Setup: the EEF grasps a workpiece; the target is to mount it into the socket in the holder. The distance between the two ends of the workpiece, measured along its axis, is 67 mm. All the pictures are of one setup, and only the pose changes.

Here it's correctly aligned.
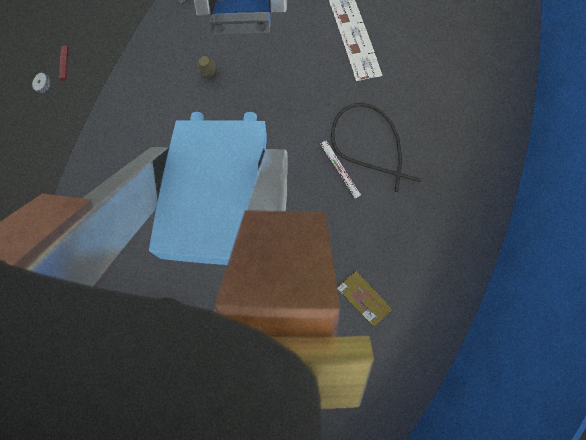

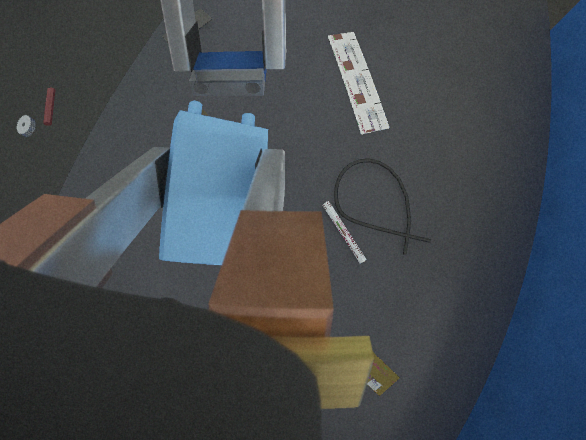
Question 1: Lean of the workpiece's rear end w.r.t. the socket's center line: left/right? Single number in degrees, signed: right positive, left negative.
6
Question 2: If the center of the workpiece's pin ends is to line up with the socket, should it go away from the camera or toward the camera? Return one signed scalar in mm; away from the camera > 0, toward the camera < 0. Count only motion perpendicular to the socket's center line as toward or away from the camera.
-2.0
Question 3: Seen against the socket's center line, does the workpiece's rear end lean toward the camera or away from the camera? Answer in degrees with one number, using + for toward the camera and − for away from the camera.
-18
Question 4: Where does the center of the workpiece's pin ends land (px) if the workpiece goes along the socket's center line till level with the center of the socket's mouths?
(226, 91)

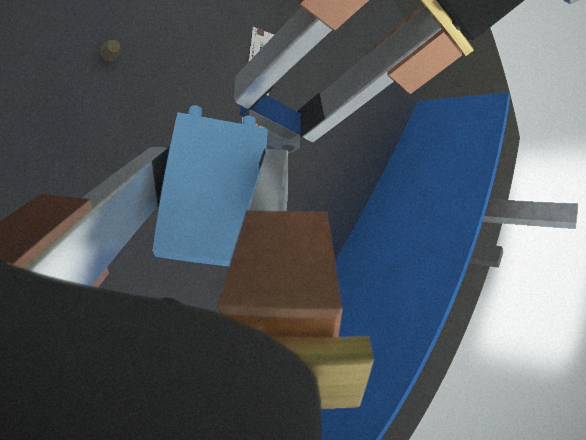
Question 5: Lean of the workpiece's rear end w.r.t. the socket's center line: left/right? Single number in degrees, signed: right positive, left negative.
2
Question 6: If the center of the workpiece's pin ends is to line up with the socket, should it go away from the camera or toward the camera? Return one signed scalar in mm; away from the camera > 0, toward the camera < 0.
22.4
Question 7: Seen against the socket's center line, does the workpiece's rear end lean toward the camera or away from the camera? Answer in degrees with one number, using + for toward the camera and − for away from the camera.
-2
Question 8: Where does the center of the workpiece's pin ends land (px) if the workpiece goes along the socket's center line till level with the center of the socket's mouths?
(223, 108)

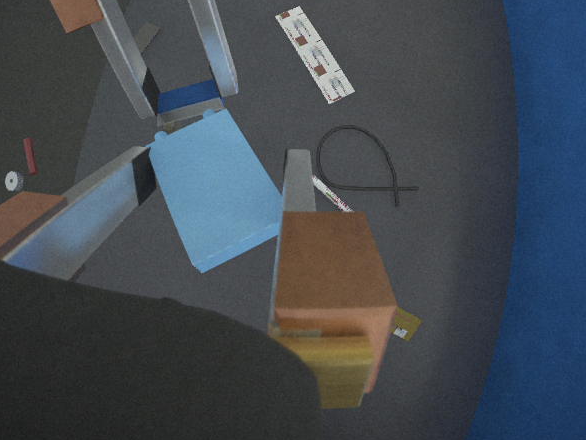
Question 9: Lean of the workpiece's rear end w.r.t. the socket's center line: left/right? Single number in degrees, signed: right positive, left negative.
17
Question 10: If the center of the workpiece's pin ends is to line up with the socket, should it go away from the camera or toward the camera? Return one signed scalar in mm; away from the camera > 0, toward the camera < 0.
9.3
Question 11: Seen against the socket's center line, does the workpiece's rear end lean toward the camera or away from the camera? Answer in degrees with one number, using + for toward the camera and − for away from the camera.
7
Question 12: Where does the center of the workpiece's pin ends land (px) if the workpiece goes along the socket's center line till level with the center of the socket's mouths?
(183, 111)

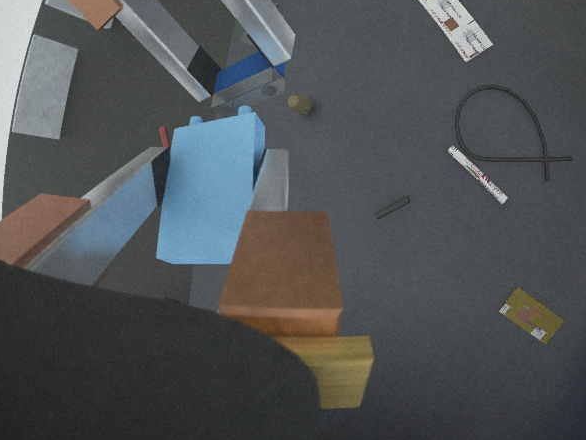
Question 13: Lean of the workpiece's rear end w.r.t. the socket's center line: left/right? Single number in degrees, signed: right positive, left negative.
2
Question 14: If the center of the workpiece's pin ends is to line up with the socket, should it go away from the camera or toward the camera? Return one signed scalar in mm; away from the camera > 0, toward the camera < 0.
-8.6
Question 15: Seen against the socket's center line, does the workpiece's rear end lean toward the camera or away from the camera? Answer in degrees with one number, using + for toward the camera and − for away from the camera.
-1
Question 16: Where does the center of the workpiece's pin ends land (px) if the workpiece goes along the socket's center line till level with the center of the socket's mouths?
(220, 108)
